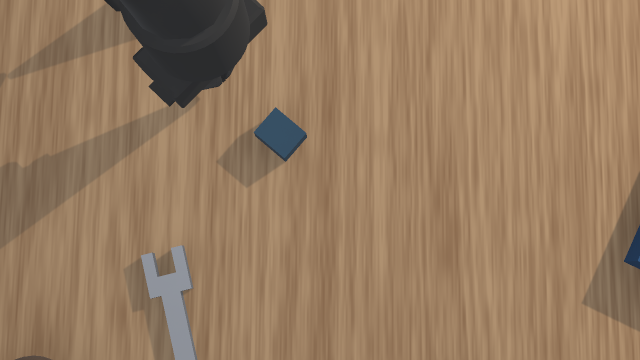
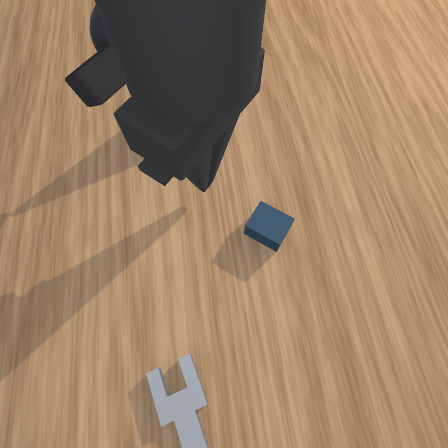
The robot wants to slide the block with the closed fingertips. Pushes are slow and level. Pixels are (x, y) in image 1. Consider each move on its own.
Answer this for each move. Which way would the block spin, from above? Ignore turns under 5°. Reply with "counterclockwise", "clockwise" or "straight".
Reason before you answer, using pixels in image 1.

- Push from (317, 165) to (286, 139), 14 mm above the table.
Center of mass: (280, 134)
The line of the push goes through the center of mass.
That leaves almost no lever to turn it.
Answer: straight

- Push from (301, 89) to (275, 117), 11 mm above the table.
Center of mass: (280, 134)
Looking along the push, its line passes 13 mm right of the center of mass.
Pushing on the right turns it counterclockwise.
Answer: counterclockwise

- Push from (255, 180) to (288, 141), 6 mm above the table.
Center of mass: (280, 134)
Looking along the push, its line passes 8 mm right of the center of mass.
Pushing on the right turns it counterclockwise.
Answer: counterclockwise
